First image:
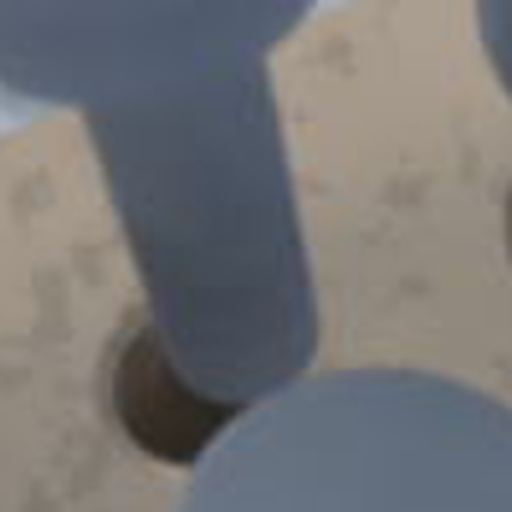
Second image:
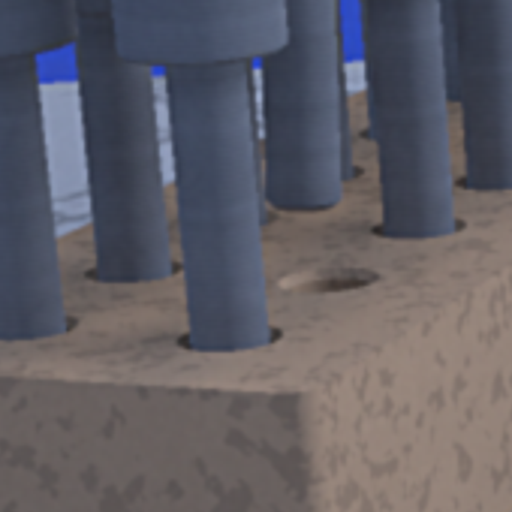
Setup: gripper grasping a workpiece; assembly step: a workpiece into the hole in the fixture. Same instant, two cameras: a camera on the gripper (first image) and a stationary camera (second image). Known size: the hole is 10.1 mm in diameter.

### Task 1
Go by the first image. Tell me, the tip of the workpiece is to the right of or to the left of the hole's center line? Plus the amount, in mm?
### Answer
Right, 2.9 mm

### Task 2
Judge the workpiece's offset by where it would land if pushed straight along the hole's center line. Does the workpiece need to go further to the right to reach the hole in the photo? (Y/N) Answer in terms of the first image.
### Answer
N

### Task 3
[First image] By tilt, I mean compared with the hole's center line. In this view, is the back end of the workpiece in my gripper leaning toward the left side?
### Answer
Yes
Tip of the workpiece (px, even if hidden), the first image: [242, 334]
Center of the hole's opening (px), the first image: [196, 382]
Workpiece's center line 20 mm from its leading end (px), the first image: [208, 212]
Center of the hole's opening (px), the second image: [329, 280]
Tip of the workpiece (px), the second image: [304, 206]
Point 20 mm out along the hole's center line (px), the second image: [315, 115]
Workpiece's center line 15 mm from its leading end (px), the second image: [299, 80]
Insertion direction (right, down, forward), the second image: [0.05, 0.94, 0.35]
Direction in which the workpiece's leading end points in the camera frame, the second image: [0.00, 0.95, 0.31]
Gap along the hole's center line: 9.6 mm
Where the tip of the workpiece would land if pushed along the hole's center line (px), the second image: [310, 285]
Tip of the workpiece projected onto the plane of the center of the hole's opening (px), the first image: [246, 384]
